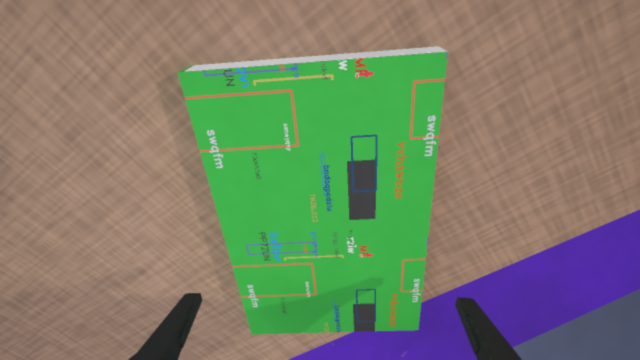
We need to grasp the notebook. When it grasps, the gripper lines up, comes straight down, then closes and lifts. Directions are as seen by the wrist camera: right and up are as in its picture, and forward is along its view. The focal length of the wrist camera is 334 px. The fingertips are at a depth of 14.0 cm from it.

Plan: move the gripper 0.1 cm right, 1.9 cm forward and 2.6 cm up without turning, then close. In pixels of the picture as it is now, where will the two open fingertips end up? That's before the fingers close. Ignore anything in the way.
(217, 227) and (441, 230)

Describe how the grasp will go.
It's held firmly, and lifts cleanly.
